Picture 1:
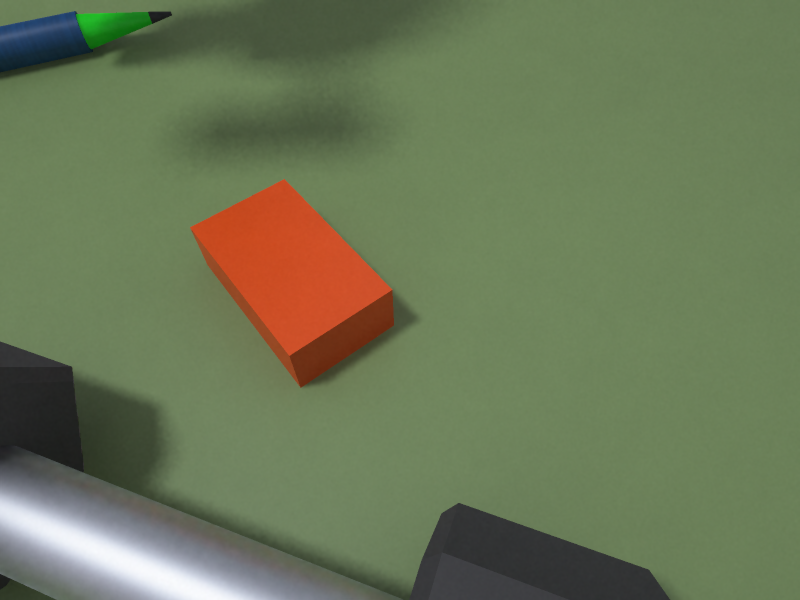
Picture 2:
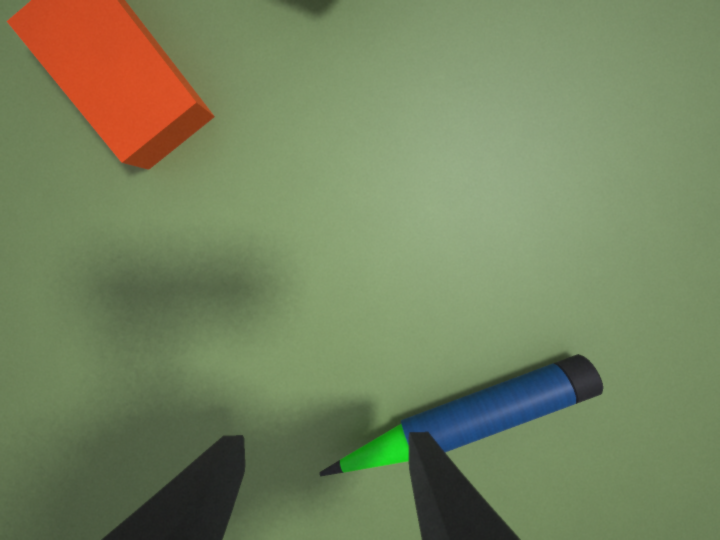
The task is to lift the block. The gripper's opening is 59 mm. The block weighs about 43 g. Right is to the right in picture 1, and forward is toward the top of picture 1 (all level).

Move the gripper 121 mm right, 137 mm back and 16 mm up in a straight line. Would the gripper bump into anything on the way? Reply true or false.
false
